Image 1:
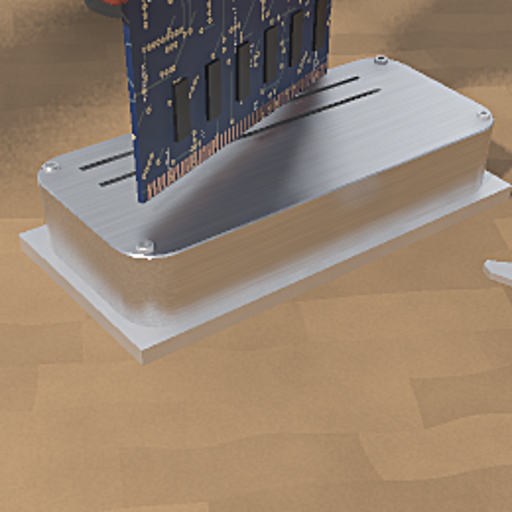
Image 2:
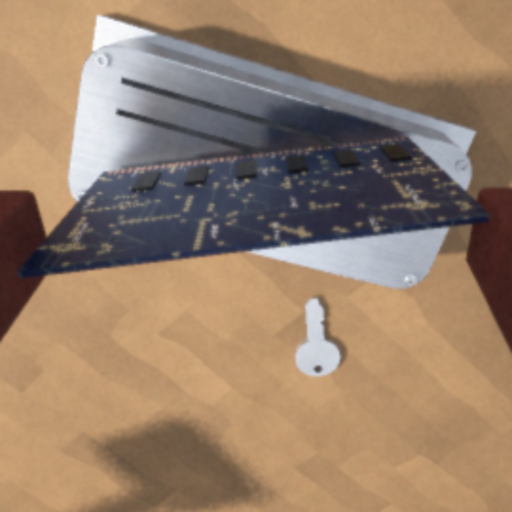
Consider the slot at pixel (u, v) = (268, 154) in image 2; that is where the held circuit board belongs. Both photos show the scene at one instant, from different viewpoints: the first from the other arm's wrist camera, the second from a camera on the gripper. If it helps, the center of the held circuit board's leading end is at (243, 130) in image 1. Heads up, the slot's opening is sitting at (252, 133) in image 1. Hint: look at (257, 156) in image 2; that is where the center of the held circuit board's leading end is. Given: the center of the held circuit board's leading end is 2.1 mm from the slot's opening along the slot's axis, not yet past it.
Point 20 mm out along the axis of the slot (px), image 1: (251, 58)
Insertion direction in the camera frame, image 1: [-0.05, 0.67, 0.74]
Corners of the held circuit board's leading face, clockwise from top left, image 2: (111, 170), (399, 137), (400, 142), (112, 175)
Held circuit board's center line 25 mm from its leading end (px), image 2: (257, 182)
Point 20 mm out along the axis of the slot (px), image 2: (267, 175)
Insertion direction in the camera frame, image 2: [-0.04, -0.42, 0.91]
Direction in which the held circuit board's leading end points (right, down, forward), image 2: [-0.08, -0.40, 0.91]
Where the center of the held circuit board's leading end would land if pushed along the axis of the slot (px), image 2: (257, 154)
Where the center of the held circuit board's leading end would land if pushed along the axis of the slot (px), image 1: (243, 138)
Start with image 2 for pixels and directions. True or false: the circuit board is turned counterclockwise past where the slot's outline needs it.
True
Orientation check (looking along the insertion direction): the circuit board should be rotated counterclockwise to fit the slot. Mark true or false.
False
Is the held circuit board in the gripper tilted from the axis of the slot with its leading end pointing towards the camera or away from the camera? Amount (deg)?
1.2 degrees away
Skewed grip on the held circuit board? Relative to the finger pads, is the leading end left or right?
Left
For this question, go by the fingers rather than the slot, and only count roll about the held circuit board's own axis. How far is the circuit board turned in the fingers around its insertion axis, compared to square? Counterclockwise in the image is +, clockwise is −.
5.3°
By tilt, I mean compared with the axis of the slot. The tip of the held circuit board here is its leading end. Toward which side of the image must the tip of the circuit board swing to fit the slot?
Right
